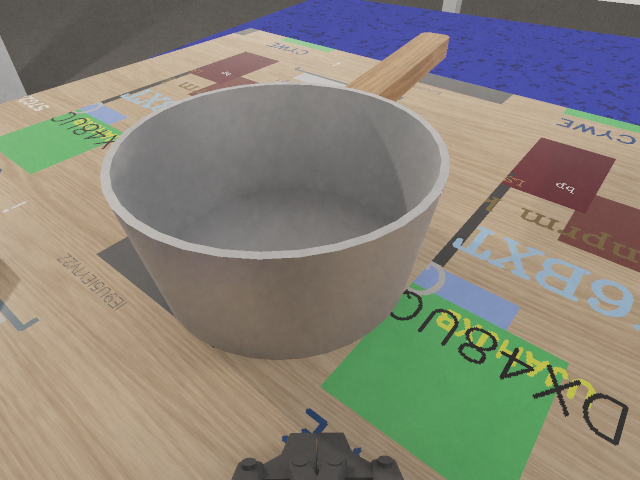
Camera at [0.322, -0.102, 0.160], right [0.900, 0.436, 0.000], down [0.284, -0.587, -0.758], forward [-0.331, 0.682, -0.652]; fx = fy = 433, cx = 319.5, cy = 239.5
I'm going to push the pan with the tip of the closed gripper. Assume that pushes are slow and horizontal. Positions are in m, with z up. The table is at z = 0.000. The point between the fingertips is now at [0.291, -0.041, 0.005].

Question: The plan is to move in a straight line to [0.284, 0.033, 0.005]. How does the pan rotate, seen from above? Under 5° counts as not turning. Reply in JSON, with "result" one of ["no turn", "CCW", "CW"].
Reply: {"result": "CCW"}

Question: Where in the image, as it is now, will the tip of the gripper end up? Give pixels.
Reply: [371, 297]

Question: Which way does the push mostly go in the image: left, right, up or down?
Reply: up

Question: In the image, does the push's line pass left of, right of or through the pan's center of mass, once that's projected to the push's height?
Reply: Right of it
